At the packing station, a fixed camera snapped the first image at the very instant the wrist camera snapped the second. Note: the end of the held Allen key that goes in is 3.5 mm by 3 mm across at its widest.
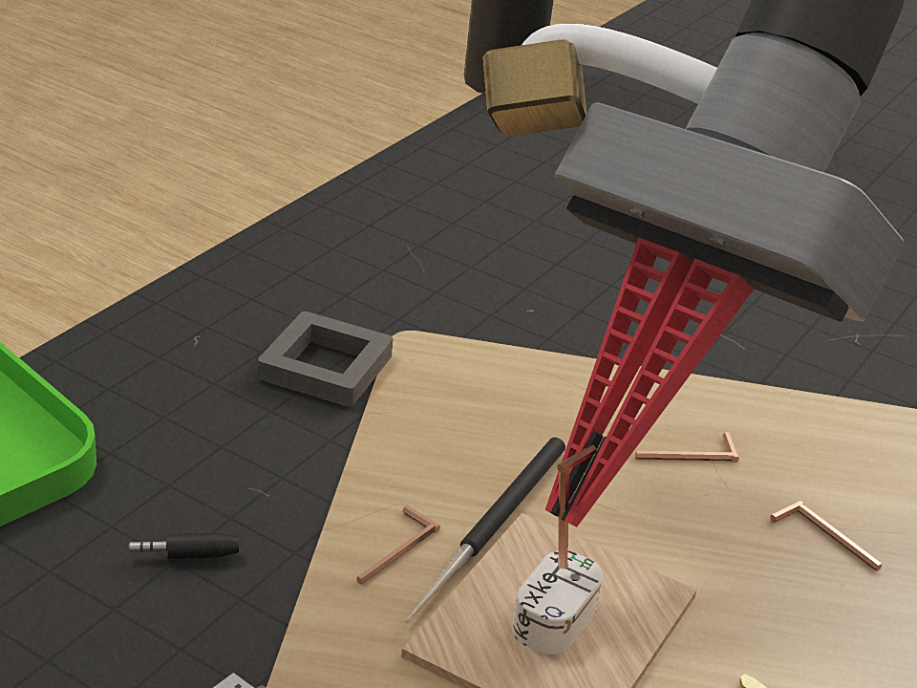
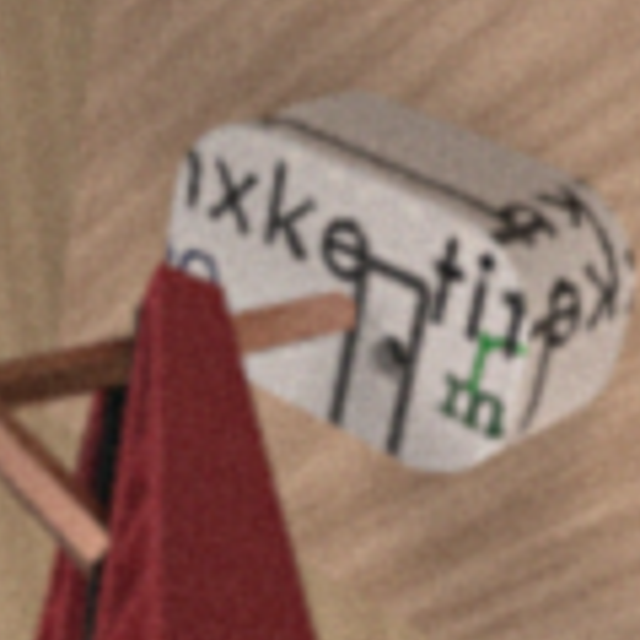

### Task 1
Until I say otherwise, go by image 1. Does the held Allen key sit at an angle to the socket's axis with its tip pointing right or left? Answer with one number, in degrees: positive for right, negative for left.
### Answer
7
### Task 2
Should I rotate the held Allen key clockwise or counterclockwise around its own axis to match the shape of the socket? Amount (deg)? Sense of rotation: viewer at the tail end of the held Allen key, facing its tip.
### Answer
Unclear from this view: probably between 9° counterclockwise and 44° counterclockwise. A closer look or another angle would help.
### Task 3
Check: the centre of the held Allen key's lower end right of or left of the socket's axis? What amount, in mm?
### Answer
5 mm left
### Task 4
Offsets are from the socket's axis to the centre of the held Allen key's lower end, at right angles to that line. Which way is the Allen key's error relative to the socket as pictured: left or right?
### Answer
Left
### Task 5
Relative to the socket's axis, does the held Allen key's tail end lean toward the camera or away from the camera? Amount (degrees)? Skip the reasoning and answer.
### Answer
3° away
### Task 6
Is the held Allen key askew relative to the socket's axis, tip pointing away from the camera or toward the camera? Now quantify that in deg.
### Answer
3° toward
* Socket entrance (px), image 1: (574, 576)
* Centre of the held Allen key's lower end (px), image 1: (562, 566)
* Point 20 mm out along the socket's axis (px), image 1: (582, 533)
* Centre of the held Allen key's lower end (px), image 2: (341, 311)
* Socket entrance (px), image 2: (385, 356)
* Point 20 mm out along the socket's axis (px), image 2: (225, 428)
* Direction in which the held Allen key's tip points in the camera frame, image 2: [0.63, -0.16, 0.76]
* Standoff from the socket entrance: 4 mm
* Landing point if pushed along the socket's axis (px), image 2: (373, 298)
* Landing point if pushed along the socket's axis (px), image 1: (561, 575)
